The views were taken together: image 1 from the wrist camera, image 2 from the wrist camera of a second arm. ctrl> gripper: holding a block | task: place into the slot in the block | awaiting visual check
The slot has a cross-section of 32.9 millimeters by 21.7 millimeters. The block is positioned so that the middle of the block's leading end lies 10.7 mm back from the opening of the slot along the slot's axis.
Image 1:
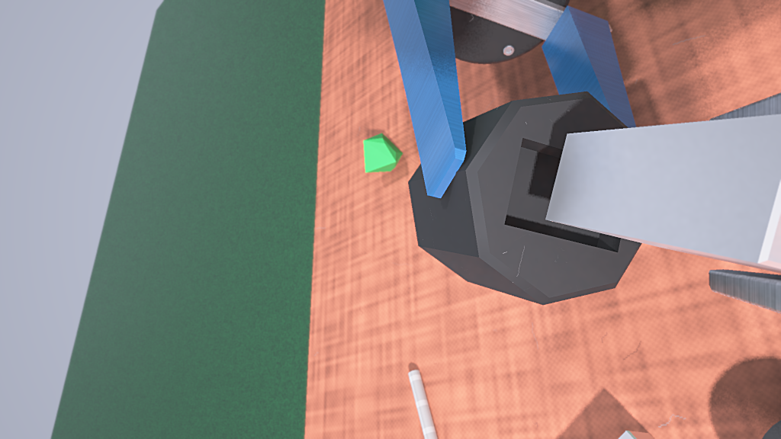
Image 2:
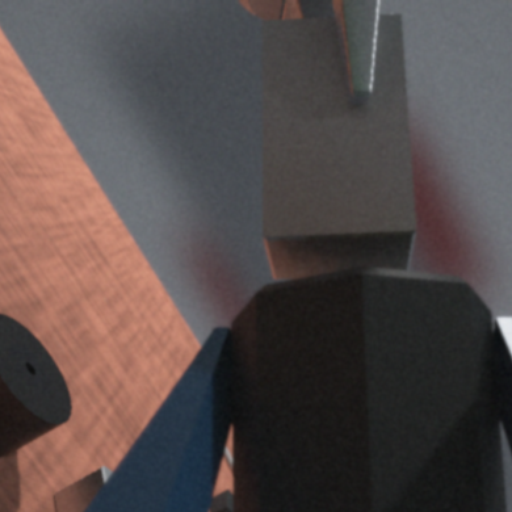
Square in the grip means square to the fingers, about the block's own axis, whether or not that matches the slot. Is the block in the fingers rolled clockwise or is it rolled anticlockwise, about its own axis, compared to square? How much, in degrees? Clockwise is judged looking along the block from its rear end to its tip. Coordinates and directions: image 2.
clockwise, 14°
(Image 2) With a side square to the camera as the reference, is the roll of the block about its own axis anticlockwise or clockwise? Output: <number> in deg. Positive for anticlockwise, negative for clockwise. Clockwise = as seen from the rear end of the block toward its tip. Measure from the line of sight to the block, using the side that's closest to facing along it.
0
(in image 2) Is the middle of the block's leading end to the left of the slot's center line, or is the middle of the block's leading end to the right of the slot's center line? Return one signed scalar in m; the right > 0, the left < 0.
-0.0034
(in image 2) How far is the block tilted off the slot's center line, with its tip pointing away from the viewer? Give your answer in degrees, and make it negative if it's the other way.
-6
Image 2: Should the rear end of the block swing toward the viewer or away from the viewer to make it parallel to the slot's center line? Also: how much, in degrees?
toward, 6°
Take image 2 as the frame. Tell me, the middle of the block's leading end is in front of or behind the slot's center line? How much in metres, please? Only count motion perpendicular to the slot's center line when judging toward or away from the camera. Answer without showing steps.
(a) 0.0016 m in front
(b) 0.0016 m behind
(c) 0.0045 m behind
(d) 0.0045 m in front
a
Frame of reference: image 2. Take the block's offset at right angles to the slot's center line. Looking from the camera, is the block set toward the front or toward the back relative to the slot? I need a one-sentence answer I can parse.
It is set toward the front.
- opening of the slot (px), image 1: (571, 196)
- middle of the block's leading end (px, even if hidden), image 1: (612, 192)
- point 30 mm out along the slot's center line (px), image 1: (661, 191)
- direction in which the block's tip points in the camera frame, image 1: [-0.23, -0.11, 0.97]
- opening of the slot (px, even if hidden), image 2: (358, 307)
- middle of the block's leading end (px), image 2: (340, 258)
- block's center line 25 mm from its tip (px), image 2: (336, 156)
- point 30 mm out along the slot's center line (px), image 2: (352, 177)
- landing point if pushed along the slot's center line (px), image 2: (342, 306)
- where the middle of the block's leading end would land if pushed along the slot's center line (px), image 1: (584, 193)
